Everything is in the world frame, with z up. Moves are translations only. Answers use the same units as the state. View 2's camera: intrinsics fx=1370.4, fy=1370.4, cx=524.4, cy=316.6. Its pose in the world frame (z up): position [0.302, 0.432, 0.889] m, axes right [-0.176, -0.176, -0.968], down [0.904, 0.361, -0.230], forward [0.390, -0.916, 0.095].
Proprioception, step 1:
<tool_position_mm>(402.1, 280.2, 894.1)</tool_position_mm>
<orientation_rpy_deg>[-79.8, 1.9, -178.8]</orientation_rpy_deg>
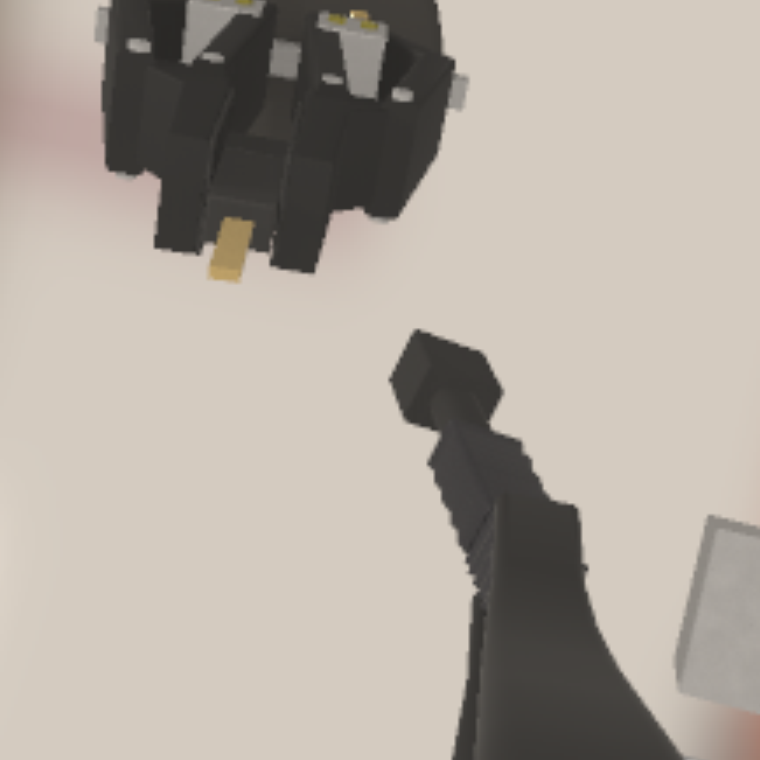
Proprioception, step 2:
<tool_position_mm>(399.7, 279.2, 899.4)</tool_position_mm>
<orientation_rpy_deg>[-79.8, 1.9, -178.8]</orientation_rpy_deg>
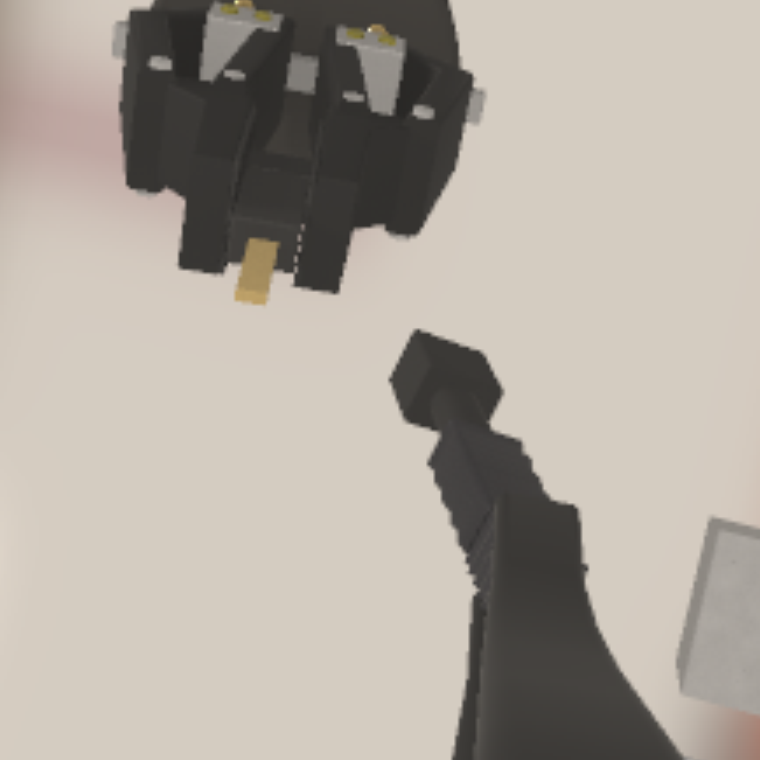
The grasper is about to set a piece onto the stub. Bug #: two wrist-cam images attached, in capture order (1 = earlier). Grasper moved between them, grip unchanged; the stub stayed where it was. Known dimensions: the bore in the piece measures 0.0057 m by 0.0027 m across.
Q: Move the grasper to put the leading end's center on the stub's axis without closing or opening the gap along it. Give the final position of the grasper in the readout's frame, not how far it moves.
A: (394.4, 287.6, 929.7)
